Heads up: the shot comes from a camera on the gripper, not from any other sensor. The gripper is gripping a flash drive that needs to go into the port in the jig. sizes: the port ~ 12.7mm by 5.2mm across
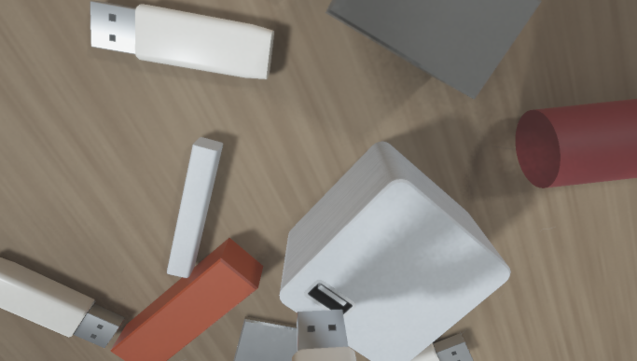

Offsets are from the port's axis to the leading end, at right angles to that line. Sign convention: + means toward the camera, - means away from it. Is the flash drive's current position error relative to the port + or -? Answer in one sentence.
The error is -.
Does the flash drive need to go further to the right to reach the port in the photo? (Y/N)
Y
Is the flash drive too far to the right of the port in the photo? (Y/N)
N
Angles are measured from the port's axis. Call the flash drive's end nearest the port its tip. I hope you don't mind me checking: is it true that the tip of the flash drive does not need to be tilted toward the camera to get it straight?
Yes
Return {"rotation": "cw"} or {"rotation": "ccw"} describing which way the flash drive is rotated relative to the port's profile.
{"rotation": "ccw"}
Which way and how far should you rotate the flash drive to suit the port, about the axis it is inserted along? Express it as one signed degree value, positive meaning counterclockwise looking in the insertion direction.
-38°
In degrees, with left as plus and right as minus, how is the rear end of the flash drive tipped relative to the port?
-4°
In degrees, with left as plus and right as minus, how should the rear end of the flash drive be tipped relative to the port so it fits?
+4°
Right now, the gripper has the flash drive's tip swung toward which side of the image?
Left
